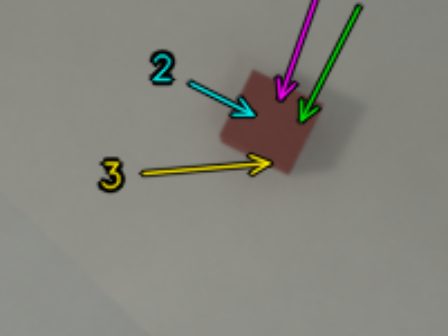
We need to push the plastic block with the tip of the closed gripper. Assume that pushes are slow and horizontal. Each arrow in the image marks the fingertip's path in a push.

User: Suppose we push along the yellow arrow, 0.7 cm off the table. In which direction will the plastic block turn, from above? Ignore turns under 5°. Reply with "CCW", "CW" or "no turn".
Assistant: CCW
